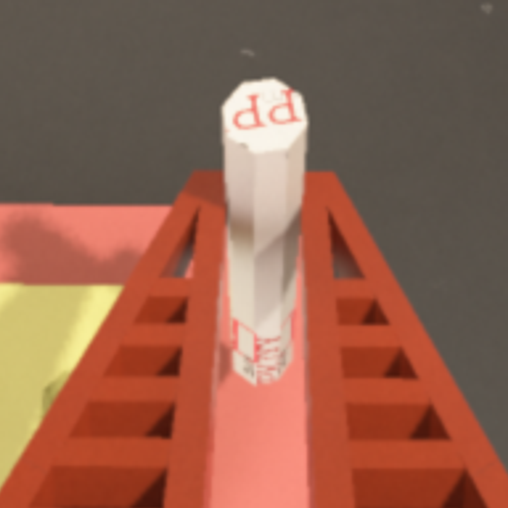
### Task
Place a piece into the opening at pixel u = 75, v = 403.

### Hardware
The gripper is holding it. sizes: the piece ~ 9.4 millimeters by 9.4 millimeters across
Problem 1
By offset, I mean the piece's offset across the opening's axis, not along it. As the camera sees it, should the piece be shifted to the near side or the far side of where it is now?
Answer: the near side

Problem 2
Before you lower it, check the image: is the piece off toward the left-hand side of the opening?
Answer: No
